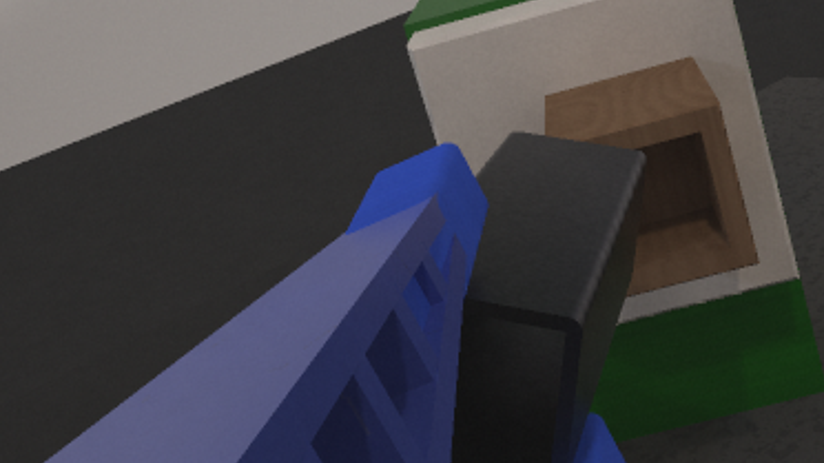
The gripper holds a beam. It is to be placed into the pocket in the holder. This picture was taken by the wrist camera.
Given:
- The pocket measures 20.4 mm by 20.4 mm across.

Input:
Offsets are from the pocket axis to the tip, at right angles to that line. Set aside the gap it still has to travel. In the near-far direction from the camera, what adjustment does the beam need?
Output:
Move it farther from the camera.

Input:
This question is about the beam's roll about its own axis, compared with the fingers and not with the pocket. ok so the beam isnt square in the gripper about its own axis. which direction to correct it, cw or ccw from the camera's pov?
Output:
ccw

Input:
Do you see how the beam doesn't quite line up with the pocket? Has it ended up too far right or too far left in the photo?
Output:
It's ended up too far left.

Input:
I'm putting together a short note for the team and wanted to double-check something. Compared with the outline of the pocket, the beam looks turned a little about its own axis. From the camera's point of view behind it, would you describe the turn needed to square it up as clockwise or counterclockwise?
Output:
Counterclockwise

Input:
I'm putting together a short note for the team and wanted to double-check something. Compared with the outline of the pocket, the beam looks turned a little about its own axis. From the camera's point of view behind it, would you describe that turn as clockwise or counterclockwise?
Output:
Clockwise

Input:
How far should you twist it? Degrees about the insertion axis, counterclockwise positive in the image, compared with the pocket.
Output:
+21

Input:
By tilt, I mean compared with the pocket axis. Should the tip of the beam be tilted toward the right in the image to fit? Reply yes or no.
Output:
no
